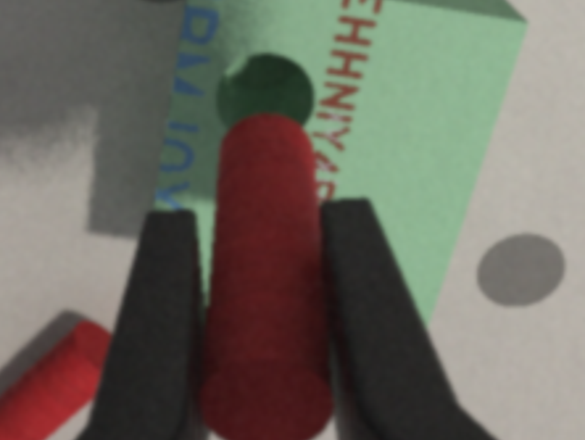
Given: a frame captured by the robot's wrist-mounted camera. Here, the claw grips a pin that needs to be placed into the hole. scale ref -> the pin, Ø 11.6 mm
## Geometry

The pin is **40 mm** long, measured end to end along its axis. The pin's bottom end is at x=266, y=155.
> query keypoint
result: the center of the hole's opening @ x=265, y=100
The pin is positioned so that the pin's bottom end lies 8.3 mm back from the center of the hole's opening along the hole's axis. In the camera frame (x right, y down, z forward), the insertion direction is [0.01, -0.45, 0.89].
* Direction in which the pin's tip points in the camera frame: [0.05, -0.55, 0.83]
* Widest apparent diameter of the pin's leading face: 95 px
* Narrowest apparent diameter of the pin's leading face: 80 px
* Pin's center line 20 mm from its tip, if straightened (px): x=274, y=240

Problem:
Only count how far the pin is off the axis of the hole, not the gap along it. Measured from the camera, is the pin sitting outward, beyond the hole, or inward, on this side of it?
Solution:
Outward
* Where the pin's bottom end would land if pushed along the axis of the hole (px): x=263, y=127

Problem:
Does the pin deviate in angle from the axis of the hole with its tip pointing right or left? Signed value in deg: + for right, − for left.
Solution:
3

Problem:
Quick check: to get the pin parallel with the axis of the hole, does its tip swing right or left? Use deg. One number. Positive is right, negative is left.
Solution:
-3

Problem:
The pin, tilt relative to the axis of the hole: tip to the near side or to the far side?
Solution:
Near side

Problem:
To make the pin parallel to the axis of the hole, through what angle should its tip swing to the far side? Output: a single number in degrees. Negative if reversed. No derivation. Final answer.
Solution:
6
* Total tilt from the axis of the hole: 7 degrees
